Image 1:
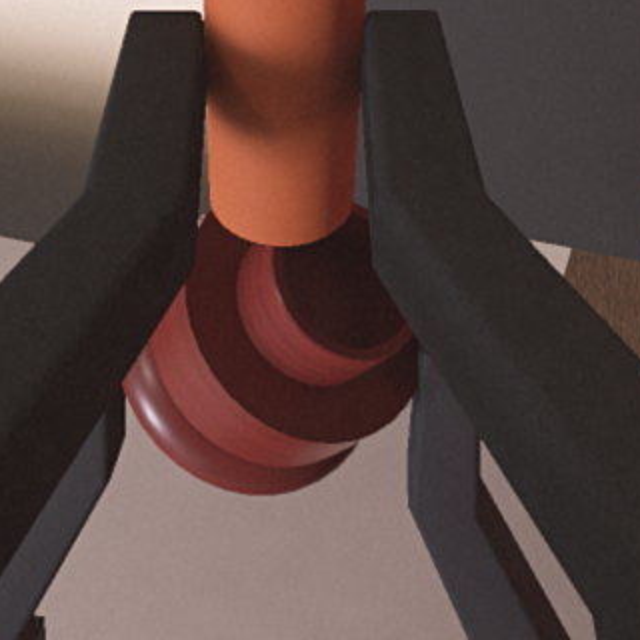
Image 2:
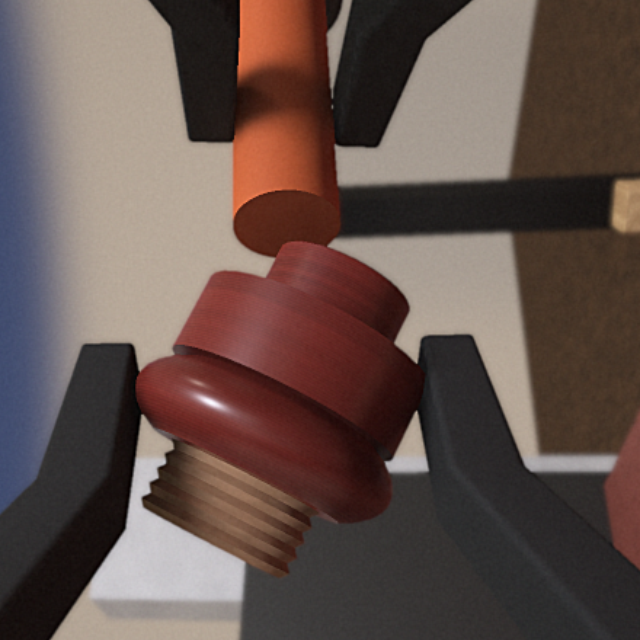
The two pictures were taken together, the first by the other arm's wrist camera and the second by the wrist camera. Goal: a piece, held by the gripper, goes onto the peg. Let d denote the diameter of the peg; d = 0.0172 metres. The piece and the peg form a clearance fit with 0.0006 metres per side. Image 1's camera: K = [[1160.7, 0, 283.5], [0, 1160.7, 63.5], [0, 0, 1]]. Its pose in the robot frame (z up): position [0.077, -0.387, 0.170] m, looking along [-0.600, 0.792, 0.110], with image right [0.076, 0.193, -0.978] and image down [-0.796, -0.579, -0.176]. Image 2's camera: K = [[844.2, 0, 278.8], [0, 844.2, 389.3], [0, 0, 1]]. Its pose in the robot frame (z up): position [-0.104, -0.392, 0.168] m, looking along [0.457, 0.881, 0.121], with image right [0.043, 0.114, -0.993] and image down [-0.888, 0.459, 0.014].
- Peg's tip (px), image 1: (281, 194)
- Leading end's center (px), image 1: (348, 276)
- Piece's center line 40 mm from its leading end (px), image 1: (215, 372)
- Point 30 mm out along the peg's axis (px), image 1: (279, 358)
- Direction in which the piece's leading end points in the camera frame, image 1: [0.46, -0.50, -0.74]
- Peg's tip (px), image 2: (286, 226)
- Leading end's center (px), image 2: (345, 279)
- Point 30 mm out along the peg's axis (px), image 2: (292, 393)
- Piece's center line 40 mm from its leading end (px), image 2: (222, 518)
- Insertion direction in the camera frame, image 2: [-0.02, -0.89, 0.46]
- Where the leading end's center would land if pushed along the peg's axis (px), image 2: (341, 218)
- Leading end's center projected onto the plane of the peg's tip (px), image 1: (352, 208)
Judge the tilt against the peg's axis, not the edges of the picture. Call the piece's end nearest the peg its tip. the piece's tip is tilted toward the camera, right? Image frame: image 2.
yes
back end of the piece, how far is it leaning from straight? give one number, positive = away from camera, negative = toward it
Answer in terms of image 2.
+15.3°
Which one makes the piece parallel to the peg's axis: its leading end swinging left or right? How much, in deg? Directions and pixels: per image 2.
Left, 29.2°
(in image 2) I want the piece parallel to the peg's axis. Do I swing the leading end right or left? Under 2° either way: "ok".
Left
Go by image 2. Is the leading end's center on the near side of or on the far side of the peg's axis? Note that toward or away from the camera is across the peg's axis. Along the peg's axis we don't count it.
Near side
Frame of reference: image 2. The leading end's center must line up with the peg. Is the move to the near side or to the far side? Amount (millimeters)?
Far side, 1.0 mm
